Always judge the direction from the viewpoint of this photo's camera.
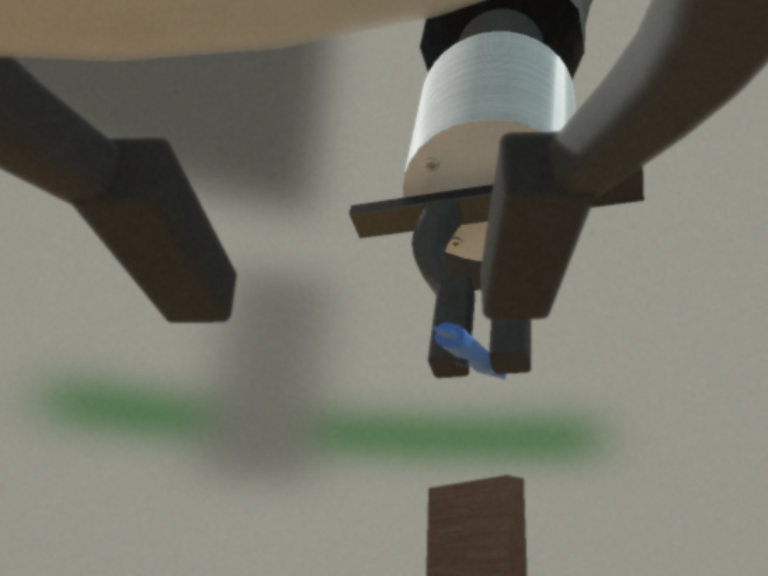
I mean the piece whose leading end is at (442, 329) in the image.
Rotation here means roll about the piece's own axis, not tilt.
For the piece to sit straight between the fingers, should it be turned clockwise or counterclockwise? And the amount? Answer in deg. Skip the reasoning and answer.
Counterclockwise, 18°

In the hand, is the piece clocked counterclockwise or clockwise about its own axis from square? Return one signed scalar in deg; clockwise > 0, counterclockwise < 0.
18
